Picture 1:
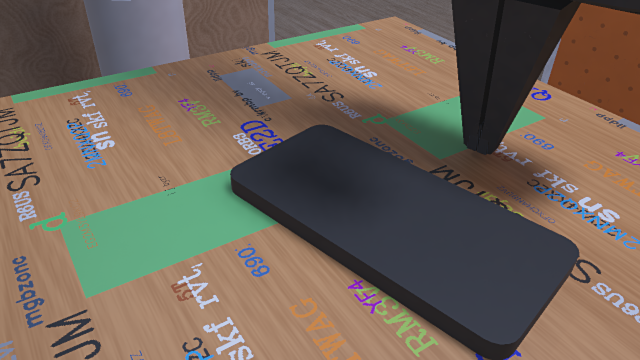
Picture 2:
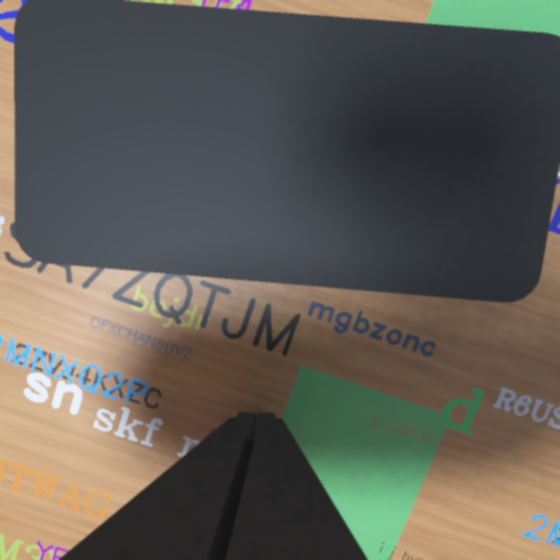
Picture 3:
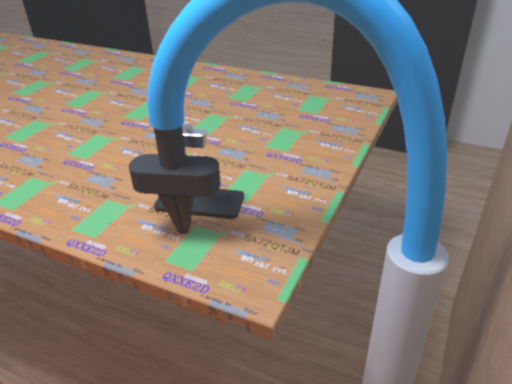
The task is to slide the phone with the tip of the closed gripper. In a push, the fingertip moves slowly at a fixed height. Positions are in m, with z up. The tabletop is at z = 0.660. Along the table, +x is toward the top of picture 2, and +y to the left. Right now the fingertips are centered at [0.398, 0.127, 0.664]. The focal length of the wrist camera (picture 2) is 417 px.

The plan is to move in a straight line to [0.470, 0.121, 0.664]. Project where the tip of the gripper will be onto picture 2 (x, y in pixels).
[276, 203]

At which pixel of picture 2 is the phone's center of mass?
[283, 156]

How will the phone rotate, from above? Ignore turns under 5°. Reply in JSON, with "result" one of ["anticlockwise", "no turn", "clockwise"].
{"result": "no turn"}
